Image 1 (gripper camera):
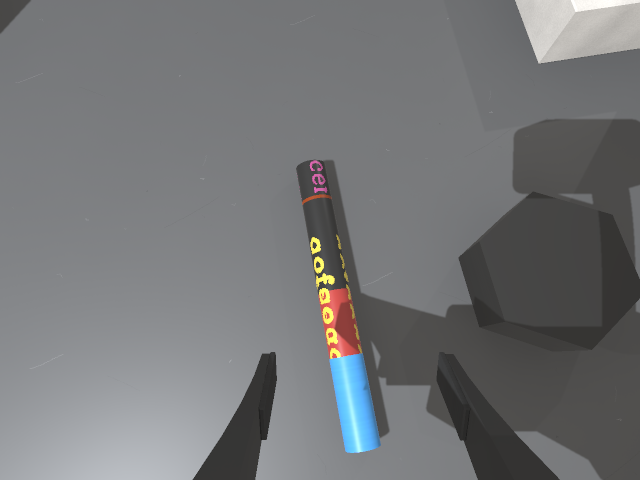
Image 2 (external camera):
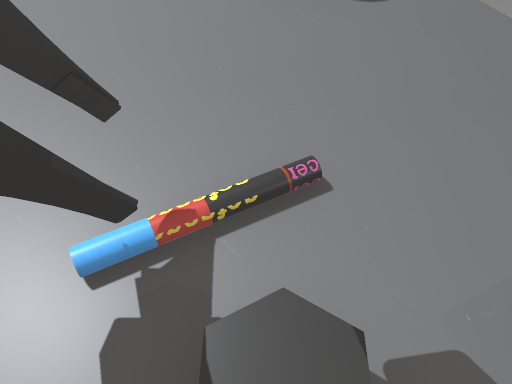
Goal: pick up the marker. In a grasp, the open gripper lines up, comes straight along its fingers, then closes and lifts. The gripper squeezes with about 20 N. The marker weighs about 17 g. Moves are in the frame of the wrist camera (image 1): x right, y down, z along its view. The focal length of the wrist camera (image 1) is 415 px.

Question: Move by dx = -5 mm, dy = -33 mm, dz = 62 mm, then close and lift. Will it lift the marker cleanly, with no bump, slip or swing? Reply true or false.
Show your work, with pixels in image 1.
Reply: Open fingertips: [279, 258] and [390, 258]
Their height above the table: 16 mm
Way in: clear.
The fingers overlap it by 4 mm from their tips.
They meet a corner or a slope.
That's too steep for friction to hold.
Answer: false

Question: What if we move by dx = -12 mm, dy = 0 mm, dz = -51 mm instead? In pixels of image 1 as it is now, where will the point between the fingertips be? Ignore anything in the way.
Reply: [323, 438]

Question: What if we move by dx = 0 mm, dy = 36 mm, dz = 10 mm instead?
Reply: [354, 458]

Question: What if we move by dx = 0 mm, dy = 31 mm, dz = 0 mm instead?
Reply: [356, 459]

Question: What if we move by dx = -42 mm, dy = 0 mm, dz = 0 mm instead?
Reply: [233, 365]

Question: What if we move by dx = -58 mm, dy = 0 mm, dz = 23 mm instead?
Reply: [203, 348]

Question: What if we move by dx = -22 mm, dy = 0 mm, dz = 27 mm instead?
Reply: [296, 345]

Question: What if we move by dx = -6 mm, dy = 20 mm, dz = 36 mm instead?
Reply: [335, 386]
